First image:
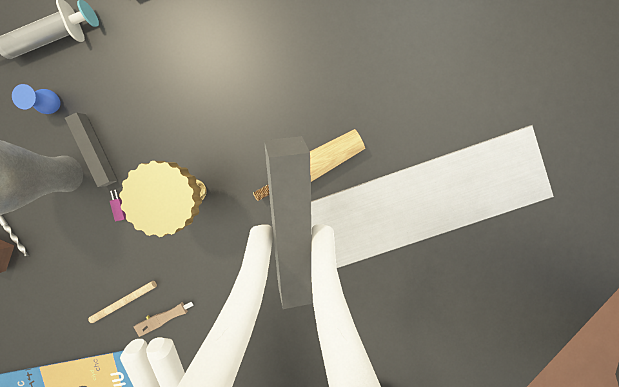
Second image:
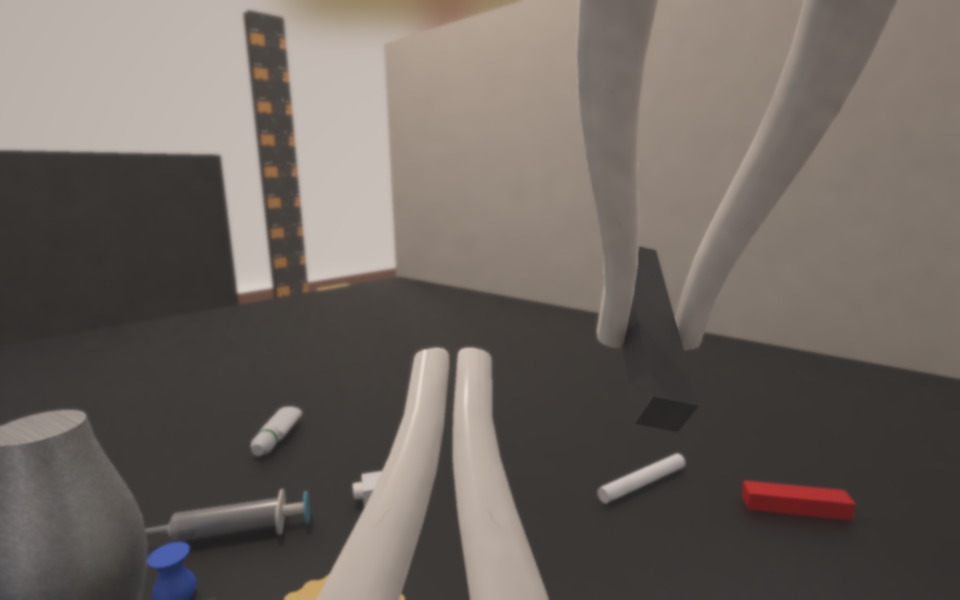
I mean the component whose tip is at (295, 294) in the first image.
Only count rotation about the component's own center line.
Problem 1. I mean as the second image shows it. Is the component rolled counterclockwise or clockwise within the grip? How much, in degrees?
Clockwise, 13°
